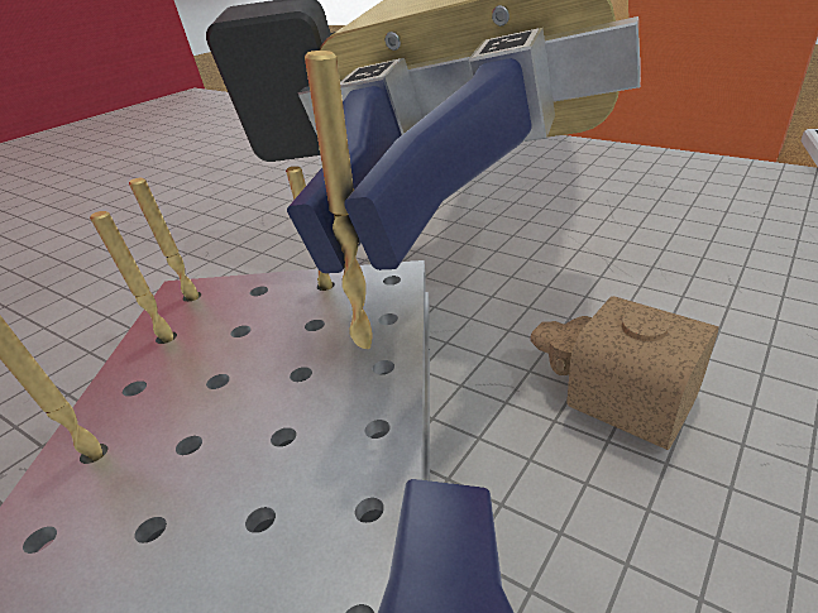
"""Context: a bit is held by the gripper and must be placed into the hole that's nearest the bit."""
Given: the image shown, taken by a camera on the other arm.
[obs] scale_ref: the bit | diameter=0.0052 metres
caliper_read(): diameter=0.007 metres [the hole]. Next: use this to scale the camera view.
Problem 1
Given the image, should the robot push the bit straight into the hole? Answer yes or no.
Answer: No. Swing the bit's top 4.2 degrees left, pivoting on its lower end. Shift the bit 1.5 mm left. Then push it straight in.
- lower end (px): (362, 344)
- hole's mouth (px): (377, 428)
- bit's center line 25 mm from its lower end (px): (348, 250)
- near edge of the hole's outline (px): (379, 437)
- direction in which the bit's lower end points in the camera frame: [-0.02, 0.77, 0.64]
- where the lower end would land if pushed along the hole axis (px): (383, 428)
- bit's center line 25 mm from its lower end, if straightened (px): (339, 251)
